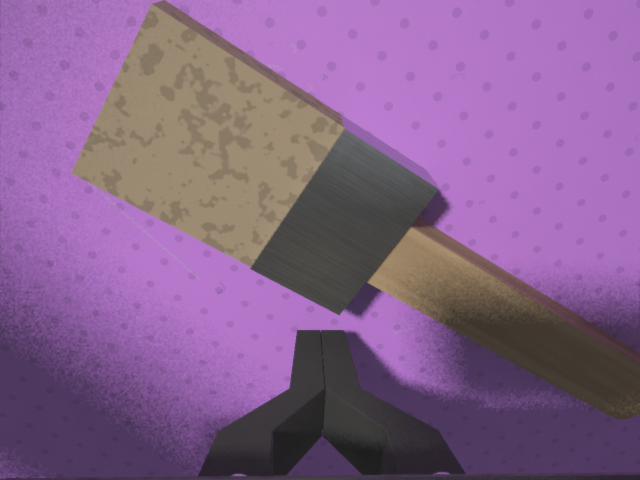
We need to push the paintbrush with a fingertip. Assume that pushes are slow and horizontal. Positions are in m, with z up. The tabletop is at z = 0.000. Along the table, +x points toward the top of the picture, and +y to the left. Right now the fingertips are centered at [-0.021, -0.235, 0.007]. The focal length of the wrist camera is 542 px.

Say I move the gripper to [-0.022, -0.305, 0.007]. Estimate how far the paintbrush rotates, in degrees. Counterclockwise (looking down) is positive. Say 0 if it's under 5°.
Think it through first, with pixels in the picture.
The push goes from [319, 353] to [563, 348].
In the picture, it goes mostly right.
The center of mass is at [378, 240].
The push's line passes below the center of mass.
Pushing right, below the center of mass, turns it counterclockwise.
Answer: 10
